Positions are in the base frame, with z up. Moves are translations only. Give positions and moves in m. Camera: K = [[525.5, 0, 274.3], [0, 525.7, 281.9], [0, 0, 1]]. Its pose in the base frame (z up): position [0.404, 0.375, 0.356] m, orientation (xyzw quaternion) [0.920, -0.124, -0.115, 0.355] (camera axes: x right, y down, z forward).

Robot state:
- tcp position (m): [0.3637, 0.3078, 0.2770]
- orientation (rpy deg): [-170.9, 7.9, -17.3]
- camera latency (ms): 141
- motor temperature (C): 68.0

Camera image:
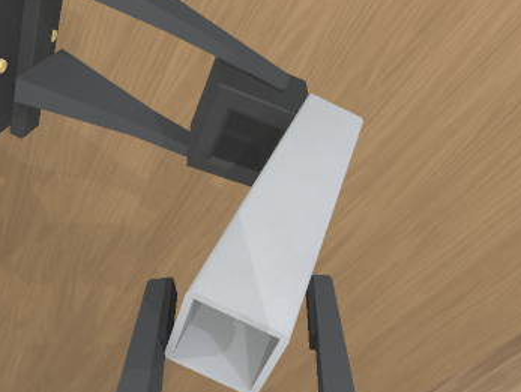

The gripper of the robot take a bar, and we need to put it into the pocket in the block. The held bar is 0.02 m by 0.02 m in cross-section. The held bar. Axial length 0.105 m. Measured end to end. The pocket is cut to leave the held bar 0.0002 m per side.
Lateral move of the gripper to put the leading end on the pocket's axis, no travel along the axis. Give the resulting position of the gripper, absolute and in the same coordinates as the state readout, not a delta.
[0.3344, 0.3024, 0.2807]
